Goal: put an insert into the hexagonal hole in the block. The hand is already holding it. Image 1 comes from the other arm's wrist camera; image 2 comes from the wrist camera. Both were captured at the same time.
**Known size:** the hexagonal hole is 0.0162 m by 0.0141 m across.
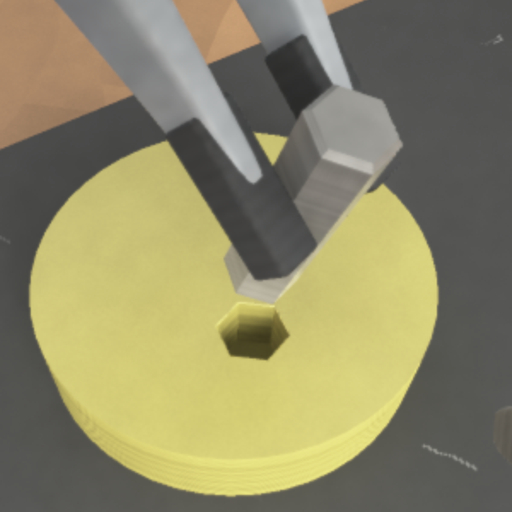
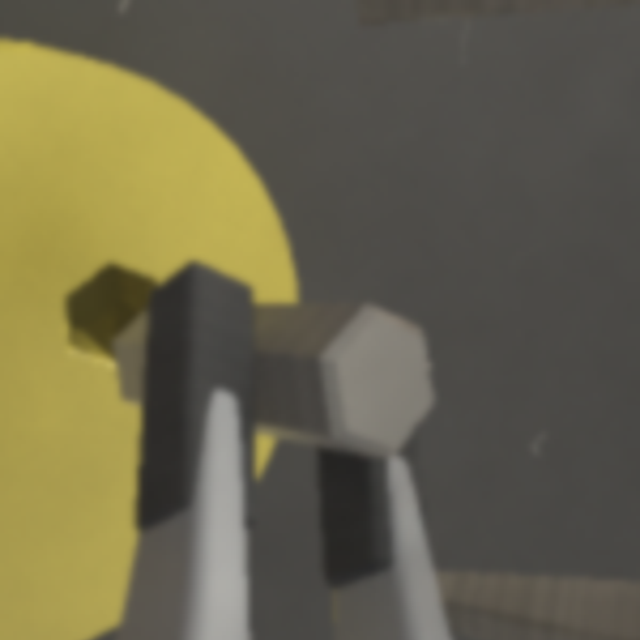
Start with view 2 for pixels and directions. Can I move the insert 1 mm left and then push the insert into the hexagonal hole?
Not yet. That move goes the wrong way. Swing the insert's back end 7.4° left and 16.1° down in the image, pivoting on its tip. Roll it 2.1° counterclockwise, as seen from its back end. Shift the insert 1 mm right. Then guide it straight in.
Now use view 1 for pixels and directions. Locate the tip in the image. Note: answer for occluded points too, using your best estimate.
(258, 272)
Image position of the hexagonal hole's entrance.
(252, 330)
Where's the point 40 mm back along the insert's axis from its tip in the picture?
(342, 144)
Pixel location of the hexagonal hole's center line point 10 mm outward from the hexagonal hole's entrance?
(254, 303)
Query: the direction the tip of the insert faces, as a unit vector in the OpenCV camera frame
[-0.21, 0.31, 0.93]
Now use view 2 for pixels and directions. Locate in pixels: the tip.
(157, 359)
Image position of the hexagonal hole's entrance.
(113, 314)
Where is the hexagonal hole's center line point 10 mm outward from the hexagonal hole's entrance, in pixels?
(138, 336)
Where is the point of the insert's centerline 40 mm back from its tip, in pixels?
(355, 379)
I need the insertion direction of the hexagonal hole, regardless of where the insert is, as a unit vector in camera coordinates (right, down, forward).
[-0.46, -0.22, 0.86]
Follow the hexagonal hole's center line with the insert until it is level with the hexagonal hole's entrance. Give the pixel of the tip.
(106, 314)
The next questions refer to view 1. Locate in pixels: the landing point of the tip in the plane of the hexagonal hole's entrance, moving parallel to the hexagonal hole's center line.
(254, 326)
